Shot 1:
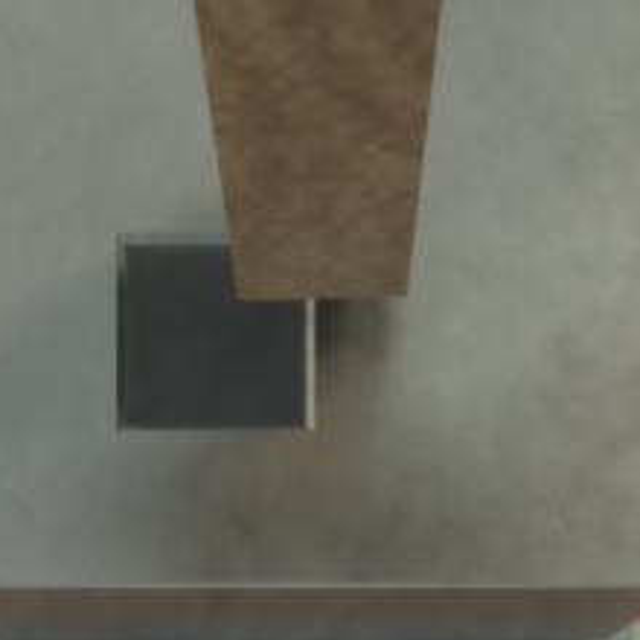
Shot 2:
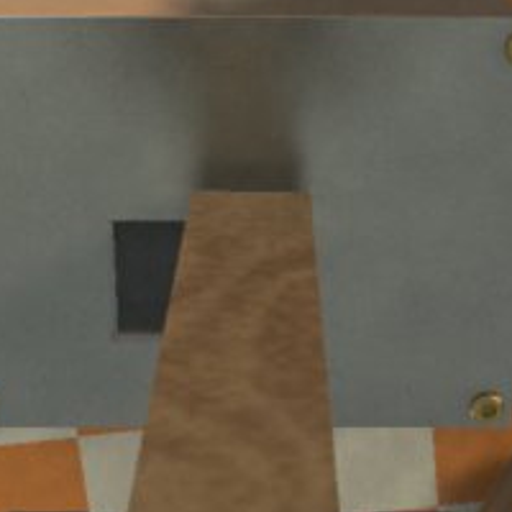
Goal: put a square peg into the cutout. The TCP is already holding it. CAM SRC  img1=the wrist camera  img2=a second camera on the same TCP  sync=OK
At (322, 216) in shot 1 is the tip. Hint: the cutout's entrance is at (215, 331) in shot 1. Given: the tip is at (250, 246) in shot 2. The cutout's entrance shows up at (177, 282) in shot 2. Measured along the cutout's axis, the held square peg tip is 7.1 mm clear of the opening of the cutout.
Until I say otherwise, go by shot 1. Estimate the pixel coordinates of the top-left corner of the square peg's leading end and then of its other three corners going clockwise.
(238, 137), (406, 133), (407, 297), (238, 300)
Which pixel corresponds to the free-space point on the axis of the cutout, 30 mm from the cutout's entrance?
(196, 195)
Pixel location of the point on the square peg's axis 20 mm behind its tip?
(320, 99)
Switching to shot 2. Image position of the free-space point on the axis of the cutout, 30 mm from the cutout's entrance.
(168, 366)
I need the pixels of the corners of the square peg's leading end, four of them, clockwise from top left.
(192, 190), (310, 192), (307, 299), (193, 297)
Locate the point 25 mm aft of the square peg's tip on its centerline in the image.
(247, 307)
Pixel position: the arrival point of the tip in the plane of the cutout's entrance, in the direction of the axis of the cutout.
(250, 229)
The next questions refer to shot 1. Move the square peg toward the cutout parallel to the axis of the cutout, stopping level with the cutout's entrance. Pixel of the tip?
(321, 247)
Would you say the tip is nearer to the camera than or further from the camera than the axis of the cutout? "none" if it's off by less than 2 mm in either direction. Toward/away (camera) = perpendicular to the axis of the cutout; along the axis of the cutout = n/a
Further
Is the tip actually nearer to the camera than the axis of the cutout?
No
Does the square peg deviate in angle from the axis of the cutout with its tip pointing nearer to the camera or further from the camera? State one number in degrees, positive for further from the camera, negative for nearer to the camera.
-2.9
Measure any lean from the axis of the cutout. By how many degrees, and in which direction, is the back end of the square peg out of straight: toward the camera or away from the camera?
2.9°, away from the camera
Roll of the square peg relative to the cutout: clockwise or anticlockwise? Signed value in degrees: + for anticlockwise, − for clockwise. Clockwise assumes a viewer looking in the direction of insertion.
0.0
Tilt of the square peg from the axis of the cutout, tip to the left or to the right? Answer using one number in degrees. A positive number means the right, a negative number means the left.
1.9
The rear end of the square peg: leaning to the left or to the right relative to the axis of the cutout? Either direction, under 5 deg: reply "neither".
neither
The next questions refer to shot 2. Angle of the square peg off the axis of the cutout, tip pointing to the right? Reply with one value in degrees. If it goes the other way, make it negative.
2.2
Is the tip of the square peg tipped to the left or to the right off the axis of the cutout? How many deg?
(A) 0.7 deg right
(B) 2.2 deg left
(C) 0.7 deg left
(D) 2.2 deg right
D
